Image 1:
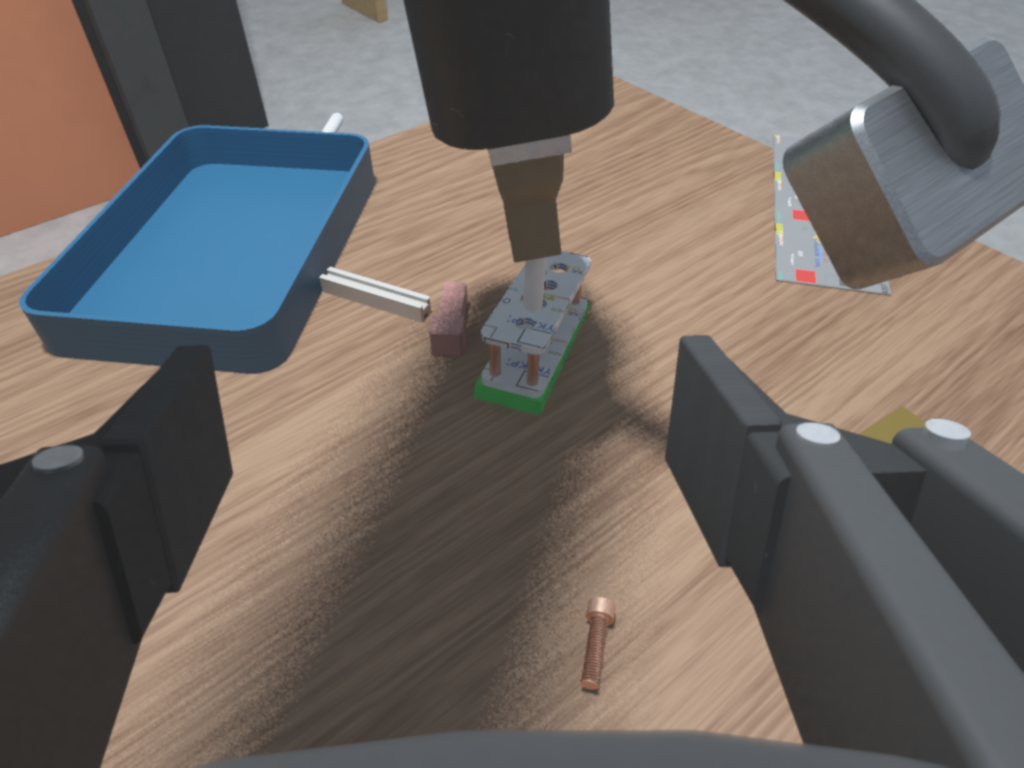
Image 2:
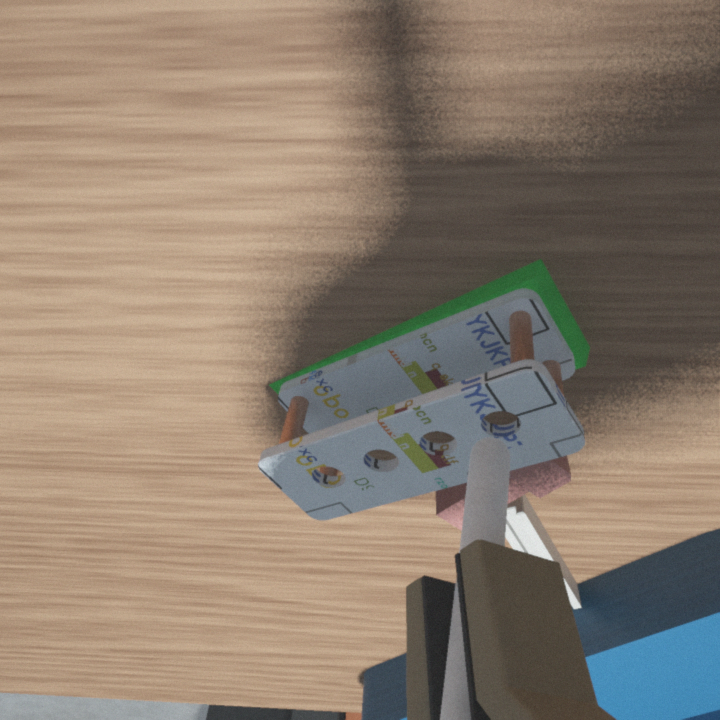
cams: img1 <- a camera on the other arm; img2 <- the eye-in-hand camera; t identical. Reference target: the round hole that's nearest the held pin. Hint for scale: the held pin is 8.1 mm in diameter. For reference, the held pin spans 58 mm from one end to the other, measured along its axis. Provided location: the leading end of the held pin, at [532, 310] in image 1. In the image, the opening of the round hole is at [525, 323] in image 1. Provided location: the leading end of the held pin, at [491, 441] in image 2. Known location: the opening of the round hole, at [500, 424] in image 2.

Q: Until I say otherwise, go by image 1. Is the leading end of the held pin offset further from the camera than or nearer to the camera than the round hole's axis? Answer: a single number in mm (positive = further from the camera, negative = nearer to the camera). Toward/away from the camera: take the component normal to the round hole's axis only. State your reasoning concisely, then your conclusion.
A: Image 1: tip at [532, 310], round hole at [525, 323]
Image 2: tip at [491, 441], round hole at [500, 424]
Let g be the gap along the axis, d the offset away from image 1's camera, and s the offset to the right in image 1
s ≈ 2.6 mm
In image 1 it looks 5.3 mm out along the axis: 0.8 g + 0.6 d = 5.3
In image 2 it looks -2.0 mm across the axis (right is positive): -0.74 d - 0.68 s = -2.0
Solving: g = 6.4 mm, d = 0.3 mm
Final answer: +0.3
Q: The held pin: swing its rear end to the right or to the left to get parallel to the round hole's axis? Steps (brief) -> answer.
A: Tip at [532, 310]
20 mm back along its center line: [535, 267]
If it were straight, that would be at [533, 269]
The difference has a component of 1.4 px to the right
At about 2.54 px/mm, that's 1.4 / 2.54 = 0.6 mm
Its rear end leans asin(0.6 / 20) = 2° that way, so its tip points to the left
Final answer: left
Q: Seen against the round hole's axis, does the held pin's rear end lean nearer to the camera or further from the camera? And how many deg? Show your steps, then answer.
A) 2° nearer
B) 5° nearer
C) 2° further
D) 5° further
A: If it were straight, the held pin would be seen about 54° from end-on
It's seen about 59° from end-on
Its rear end leans 59 - 54 = 5° further from the camera, so its tip points nearer to the camera
Final answer: D
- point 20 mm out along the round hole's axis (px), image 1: [526, 283]
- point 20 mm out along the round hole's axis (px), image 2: [502, 500]
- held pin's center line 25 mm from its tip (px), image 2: [482, 548]
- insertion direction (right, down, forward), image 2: [0.13, -0.69, 0.71]
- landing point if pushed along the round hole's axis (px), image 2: [491, 419]
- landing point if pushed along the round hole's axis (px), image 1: [531, 323]
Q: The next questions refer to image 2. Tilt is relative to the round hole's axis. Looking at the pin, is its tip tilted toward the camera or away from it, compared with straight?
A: toward
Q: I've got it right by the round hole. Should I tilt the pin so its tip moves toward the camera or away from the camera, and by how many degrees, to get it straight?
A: Tip away from the camera, 2°
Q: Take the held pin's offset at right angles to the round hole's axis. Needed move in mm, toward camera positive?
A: -1.7 mm
